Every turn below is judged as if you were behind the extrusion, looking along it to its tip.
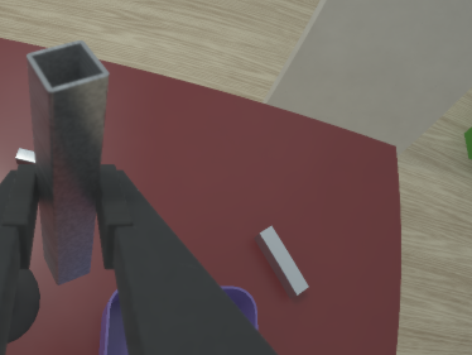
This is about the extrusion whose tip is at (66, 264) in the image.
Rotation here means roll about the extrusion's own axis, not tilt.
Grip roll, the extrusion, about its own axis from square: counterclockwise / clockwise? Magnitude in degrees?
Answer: counterclockwise, 24°

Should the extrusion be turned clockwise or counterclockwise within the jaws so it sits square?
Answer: clockwise
